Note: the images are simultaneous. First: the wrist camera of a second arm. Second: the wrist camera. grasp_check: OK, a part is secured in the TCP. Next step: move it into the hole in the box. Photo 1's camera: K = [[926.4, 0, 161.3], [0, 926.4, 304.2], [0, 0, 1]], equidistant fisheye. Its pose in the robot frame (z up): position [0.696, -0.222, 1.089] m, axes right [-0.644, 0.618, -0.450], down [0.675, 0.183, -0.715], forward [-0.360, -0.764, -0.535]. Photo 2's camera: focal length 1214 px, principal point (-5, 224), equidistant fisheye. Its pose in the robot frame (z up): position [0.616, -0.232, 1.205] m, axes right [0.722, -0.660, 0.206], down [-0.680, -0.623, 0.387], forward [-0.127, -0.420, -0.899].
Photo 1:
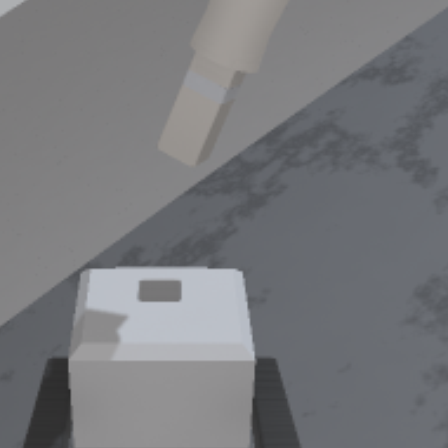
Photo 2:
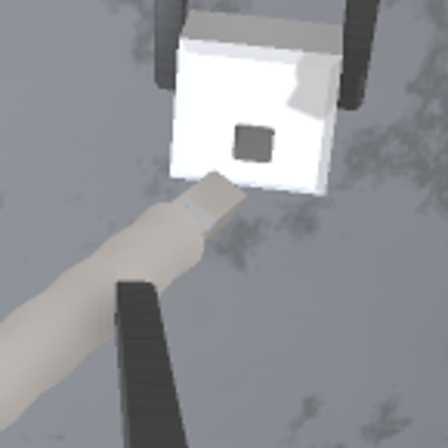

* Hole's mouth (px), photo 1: (159, 289)
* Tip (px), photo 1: (182, 153)
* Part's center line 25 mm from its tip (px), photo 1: (239, 20)
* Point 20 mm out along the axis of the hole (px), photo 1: (159, 191)
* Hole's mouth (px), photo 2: (253, 144)
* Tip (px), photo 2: (221, 195)
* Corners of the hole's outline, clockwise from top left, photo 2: (235, 123), (274, 128), (271, 164), (232, 159)
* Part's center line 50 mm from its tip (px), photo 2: (66, 322)
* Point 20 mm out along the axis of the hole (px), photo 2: (246, 186)
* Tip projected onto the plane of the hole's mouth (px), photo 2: (234, 135)
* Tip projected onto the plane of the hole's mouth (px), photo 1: (180, 293)

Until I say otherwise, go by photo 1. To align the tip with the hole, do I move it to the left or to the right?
Left

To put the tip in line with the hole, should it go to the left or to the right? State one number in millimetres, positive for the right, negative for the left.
-3.9

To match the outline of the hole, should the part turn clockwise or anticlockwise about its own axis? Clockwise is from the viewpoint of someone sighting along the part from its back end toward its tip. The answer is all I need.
Anticlockwise

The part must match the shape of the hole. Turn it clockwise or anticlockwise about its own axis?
Anticlockwise

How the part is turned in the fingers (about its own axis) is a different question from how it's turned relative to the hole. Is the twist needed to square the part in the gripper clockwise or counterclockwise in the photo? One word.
counterclockwise

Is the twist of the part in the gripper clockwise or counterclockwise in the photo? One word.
clockwise

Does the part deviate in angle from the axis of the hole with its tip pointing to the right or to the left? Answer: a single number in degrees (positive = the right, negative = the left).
-21
